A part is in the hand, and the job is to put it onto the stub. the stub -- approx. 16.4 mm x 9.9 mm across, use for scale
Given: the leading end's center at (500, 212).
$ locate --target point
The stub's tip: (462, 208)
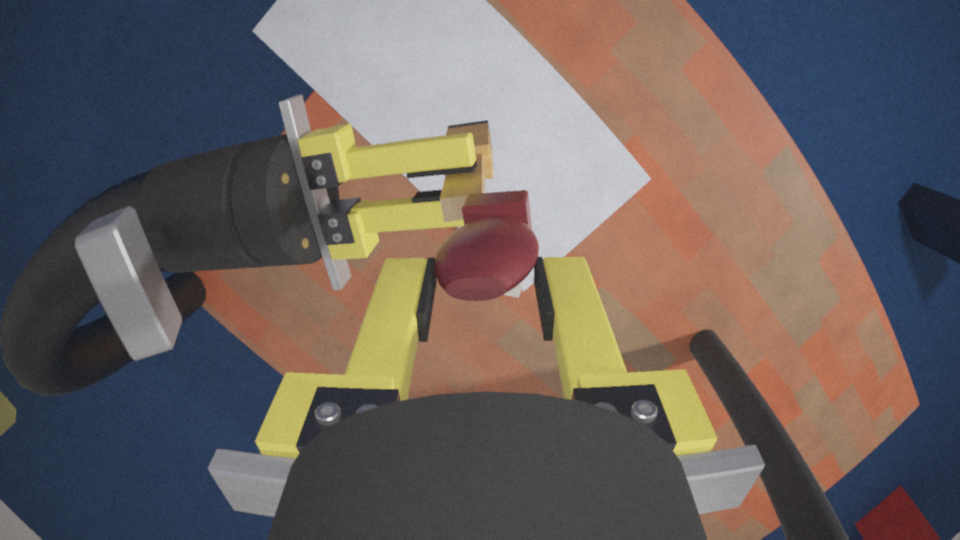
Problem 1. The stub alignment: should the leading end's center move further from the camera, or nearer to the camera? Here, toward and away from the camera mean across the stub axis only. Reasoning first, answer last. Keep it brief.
Leading end at (500, 212), stub at (462, 208)
Gap along the axis ≈ 2.0 mm
Pushed straight on, it lands at (500, 210)
Its miss has a component of 1.8 px further from the camera
Scale that way ≈ 2.38 px/mm
Offset = 1.8 / 2.38 = 0.8 mm
Answer: nearer

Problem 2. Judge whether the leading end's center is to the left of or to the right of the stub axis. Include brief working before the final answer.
Leading end at (500, 212), stub at (462, 208)
Gap along the axis ≈ 2.0 mm
Pushed straight on, it lands at (500, 210)
Its miss has a component of 37.3 px to the right
Scale that way ≈ 2.57 px/mm
Offset = 37.3 / 2.57 = 14.5 mm
Answer: right

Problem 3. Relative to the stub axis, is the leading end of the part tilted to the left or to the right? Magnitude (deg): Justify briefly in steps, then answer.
Leading end at (500, 212)
50 mm back along its center line: (479, 277)
If it were straight, that would be at (505, 277)
The difference has a component of 26.0 px to the left
At about 3.4 px/mm, that's 26.0 / 3.4 = 7.6 mm
Its rear end leans asin(7.6 / 50) = 9° that way, so its leading end points to the right
Answer: right, 9 degrees

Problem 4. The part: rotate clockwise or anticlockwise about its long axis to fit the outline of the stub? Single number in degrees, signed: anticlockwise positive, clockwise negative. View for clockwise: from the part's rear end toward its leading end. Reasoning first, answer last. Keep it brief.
Across its leading end, its midline runs from (470, 214) to (530, 210)
Matched to the stub, that would run from (470, 214) to (530, 210)
So it's rolled about 0°
Answer: 0

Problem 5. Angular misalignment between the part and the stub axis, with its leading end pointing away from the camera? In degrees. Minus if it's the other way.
-1

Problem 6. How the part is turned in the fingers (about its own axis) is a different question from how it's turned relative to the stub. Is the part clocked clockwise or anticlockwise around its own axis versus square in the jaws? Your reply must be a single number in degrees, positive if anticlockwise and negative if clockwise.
+7
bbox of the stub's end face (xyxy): [439, 193, 485, 222]
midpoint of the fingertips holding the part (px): (485, 269)
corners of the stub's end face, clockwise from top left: (439, 199), (481, 193), (485, 216), (444, 222)
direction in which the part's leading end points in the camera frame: [0.16, -0.49, 0.86]
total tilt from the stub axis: 9 degrees
